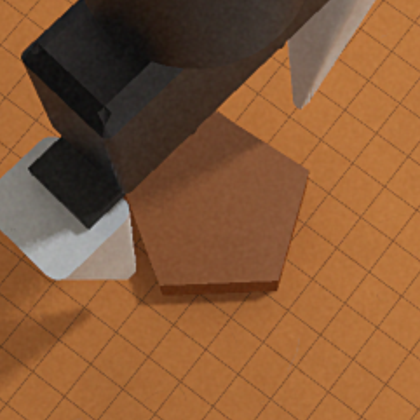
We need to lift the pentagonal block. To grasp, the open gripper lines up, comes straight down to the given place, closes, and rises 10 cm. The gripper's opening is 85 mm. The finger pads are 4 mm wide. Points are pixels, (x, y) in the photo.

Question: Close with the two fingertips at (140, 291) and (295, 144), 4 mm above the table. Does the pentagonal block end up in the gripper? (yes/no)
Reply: yes
